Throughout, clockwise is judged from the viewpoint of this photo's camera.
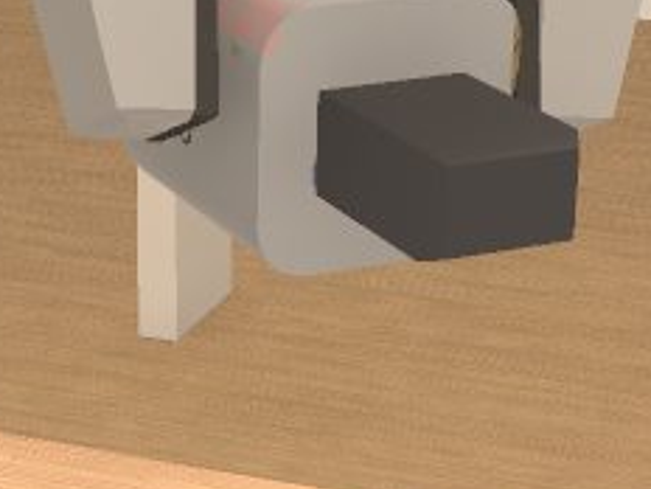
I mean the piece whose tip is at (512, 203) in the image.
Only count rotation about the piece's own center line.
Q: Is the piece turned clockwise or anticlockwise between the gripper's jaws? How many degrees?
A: Anticlockwise, 6°

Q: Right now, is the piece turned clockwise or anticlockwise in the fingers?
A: Anticlockwise
